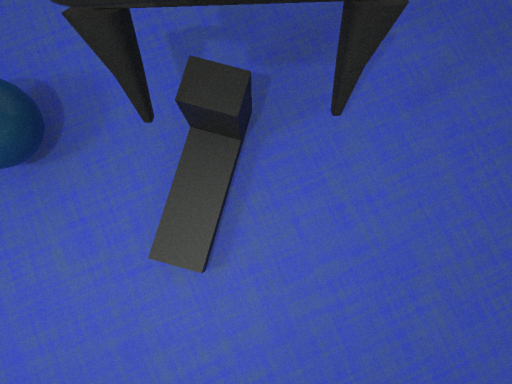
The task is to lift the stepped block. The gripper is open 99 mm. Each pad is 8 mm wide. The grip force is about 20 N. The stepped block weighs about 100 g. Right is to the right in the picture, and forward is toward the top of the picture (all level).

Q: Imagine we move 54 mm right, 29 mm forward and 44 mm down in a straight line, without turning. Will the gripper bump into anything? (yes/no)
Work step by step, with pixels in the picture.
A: Path of the gripper's tip: (242, 116) to (321, 100)
Height above the table: 61 mm to 17 mm
After 16 mm, a finger hits the stepped block at (177, 104).
Answer: yes
